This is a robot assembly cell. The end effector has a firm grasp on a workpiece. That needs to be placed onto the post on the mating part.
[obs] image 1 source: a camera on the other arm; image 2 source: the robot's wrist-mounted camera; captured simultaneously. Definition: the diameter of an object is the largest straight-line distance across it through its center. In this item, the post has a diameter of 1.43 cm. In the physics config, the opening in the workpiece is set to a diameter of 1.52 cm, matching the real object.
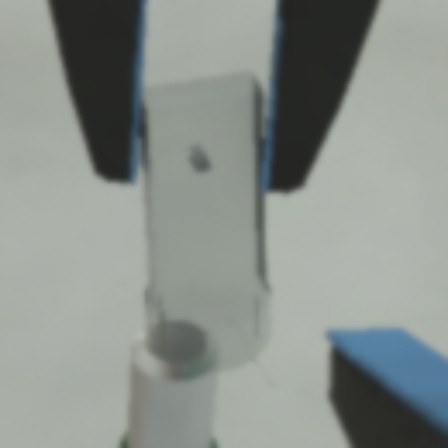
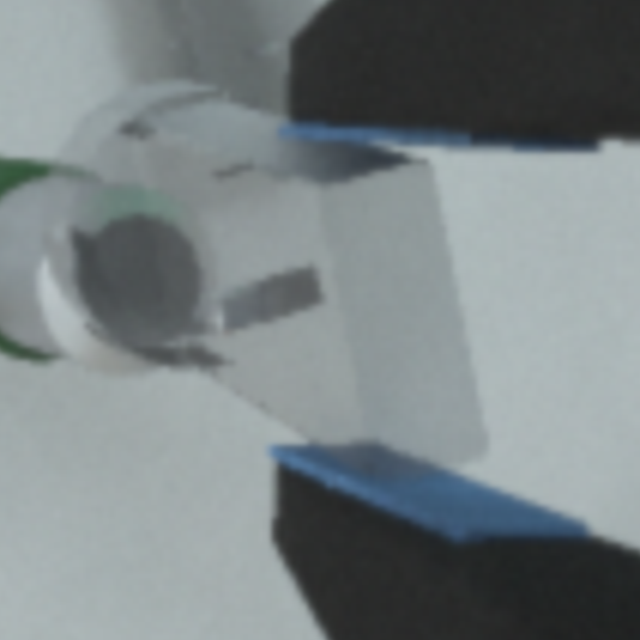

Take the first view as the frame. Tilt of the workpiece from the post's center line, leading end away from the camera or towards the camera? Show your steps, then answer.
If it were straight, the workpiece would be seen about 50° from end-on
It's seen about 53° from end-on
Its back end leans 53 - 50 = 3° away from the camera, so its leading end points towards the camera
So: Towards
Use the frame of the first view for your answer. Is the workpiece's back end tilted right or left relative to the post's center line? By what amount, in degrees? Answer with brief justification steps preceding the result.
Leading end at (208, 334)
30 mm back along its center line: (203, 172)
If it were straight, that would be at (220, 178)
The difference has a component of 17.3 px left
At about 6.59 px/mm, that's 17.3 / 6.59 = 2.6 mm
Its back end leans asin(2.6 / 30) = 5° that way, so its leading end points right
So: Left, 5°
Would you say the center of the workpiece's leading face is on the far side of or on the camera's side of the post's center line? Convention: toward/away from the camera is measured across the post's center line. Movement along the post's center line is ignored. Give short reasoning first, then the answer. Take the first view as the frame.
The first view: leading end at (208, 334), post at (175, 341)
The second view: leading end at (168, 215), post at (138, 283)
Let g be the gap along the axis, d the offset away from the first view's camera, and s the offset to the right in the first view
s ≈ 5.2 mm
In the first view it looks 1.3 mm out along the axis: 0.76 g + 0.65 d - 0.01 s = 1.3
In the second view it looks 1.0 mm out along the axis: 0.35 g - 0.92 d - 0.19 s = 1.0
Solving: g = 2.7 mm, d = -1.1 mm
So: Camera's side
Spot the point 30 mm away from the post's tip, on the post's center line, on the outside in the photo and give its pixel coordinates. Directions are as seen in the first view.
(185, 186)
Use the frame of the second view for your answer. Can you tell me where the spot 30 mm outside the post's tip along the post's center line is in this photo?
(298, 320)
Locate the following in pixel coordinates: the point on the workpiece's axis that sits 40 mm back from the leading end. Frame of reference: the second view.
(375, 311)
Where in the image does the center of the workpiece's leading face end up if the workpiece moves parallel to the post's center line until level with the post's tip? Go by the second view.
(155, 213)
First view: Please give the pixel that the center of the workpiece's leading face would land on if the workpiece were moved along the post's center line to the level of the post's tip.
(207, 348)
